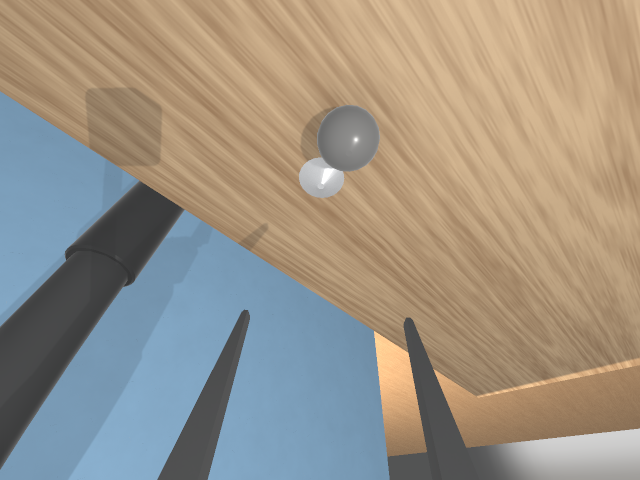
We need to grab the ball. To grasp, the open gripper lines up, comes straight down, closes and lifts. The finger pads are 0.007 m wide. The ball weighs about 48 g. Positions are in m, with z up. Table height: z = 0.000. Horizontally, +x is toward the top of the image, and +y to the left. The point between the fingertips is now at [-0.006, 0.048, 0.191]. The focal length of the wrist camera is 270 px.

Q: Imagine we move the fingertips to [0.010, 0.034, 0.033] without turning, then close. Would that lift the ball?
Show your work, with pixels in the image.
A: Open fingertips: [307, 139] and [391, 141]
Their height above the table: 0.033 m
Way in: clear.
The fingers overlap it by 0.020 m from their tips.
Width at the pads: 0.050 m
Once gripped, the pads press on it about 10° from head-on.
Weight: about 48 g
Center of mass: [347, 139], 0.002 m horizontally from the middle of where it's gripped
The pads can hold that.
Answer: Yes

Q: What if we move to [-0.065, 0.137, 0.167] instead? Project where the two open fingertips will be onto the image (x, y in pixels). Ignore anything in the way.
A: [143, 323] and [245, 328]

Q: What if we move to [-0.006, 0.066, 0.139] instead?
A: [240, 235] and [358, 239]

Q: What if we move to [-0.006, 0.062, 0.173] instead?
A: [231, 280] and [370, 286]

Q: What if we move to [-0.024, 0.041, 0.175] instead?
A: [276, 306] and [407, 312]

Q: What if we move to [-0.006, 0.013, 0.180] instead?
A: [327, 296] and [476, 302]

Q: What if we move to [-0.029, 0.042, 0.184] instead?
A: [271, 325] and [405, 332]

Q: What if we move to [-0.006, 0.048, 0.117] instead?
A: [276, 214] and [384, 218]

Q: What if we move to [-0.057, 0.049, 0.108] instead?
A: [284, 258] and [372, 261]
